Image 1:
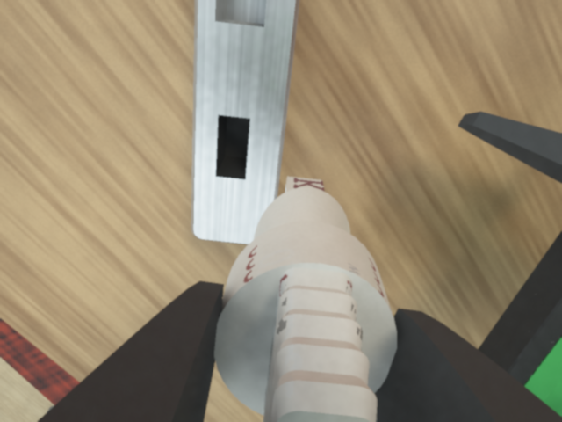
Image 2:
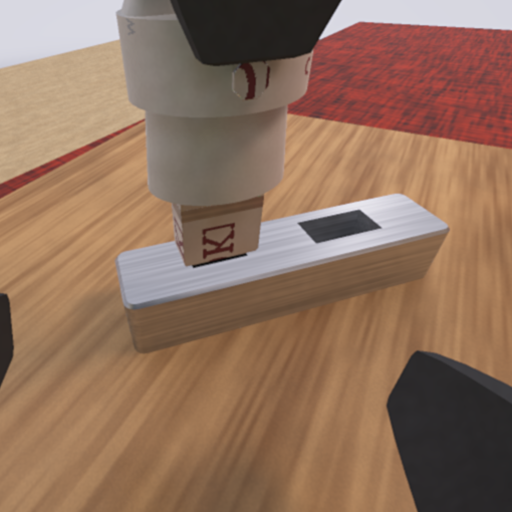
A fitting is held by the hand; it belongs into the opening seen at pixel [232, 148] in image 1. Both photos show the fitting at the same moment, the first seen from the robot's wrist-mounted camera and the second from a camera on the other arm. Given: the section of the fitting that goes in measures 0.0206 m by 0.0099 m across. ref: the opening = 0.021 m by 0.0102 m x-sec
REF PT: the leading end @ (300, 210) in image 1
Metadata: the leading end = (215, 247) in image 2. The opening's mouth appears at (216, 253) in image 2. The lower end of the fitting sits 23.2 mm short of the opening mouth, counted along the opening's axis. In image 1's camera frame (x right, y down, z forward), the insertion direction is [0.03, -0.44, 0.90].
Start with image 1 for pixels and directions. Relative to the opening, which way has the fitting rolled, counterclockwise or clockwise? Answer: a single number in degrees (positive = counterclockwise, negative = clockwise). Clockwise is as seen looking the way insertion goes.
0
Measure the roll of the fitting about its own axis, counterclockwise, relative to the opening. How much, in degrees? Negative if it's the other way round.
0
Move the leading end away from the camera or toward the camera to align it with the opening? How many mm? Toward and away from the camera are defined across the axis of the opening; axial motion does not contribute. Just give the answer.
Toward, 7 mm
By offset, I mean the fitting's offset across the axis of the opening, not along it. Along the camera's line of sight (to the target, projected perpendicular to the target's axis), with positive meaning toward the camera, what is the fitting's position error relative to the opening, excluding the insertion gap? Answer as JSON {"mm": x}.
{"mm": -7}
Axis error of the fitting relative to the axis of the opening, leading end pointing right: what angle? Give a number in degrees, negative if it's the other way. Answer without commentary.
0
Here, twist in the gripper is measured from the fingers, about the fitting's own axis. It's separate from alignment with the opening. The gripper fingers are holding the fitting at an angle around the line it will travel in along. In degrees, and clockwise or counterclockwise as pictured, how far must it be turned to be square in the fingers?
2 degrees, clockwise
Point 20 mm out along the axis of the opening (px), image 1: (223, 169)
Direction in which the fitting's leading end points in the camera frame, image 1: [0.03, -0.44, 0.90]
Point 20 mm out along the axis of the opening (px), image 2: (216, 207)
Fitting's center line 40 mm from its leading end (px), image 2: (217, 95)
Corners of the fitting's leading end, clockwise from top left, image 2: (177, 245), (242, 230), (255, 250), (186, 266)
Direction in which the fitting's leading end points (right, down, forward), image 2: [0.04, 0.76, 0.65]
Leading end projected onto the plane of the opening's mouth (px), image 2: (215, 303)
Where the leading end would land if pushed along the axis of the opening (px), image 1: (299, 180)
